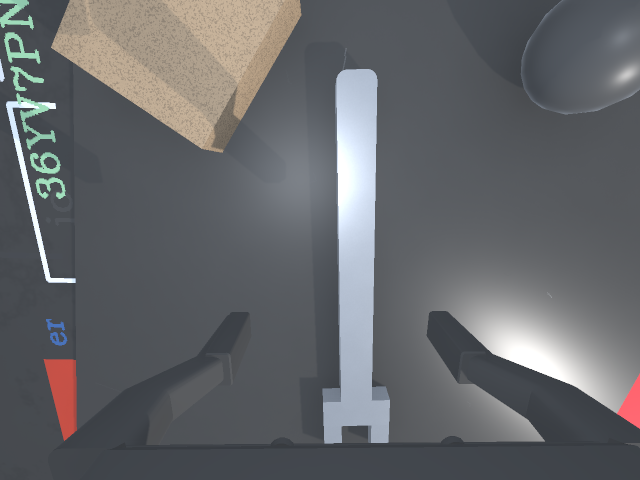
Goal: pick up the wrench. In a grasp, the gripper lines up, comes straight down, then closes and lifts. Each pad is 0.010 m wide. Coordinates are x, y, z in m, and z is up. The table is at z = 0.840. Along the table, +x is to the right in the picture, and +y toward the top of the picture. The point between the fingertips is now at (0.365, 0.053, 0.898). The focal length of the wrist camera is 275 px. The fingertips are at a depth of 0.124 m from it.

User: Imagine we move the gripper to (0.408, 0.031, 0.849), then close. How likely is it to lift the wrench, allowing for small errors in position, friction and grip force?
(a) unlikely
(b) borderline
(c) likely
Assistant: b
